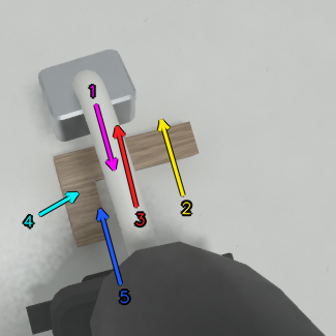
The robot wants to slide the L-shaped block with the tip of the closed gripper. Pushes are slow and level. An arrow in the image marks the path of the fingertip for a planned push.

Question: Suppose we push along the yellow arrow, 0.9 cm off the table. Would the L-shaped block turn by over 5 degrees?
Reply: Yes.
